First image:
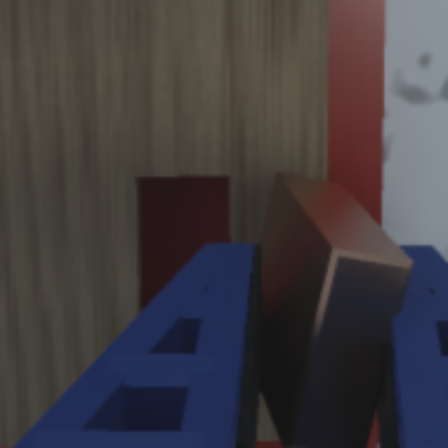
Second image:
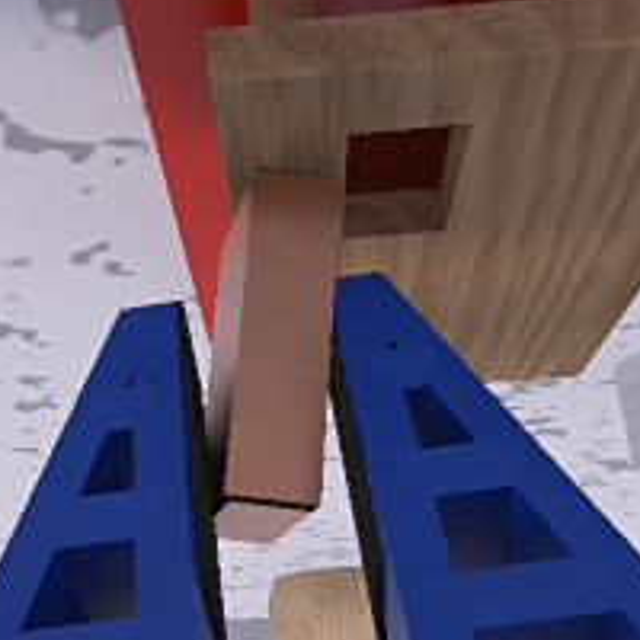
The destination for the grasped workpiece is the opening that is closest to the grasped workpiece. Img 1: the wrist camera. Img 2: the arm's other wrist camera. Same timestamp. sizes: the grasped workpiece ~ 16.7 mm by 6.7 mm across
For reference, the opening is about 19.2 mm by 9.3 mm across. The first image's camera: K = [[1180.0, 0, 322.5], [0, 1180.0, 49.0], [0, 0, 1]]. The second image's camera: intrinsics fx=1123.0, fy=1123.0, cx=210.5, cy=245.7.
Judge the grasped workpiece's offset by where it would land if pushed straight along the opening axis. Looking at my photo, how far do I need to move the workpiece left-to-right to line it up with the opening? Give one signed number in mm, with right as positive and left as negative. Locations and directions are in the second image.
+10 mm
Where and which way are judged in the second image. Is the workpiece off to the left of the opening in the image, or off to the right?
It's off to the left.
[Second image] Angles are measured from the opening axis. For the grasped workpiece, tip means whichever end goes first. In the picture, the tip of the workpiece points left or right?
right
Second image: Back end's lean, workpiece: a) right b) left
b
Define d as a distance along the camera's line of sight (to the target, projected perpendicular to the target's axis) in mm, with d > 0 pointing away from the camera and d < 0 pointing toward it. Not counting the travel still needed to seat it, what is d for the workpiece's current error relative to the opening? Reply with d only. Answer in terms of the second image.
1
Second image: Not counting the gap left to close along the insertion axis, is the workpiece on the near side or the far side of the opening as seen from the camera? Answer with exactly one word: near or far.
far
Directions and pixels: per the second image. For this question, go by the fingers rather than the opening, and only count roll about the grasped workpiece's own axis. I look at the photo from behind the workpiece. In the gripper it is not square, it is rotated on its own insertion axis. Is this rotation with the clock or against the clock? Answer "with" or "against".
with
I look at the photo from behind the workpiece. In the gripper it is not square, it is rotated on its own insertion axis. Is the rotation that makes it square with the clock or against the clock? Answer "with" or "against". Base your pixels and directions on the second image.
against
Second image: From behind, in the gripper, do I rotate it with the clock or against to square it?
against
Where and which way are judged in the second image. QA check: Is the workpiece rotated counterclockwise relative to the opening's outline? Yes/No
No
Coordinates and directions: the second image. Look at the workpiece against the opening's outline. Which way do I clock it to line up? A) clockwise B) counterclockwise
B
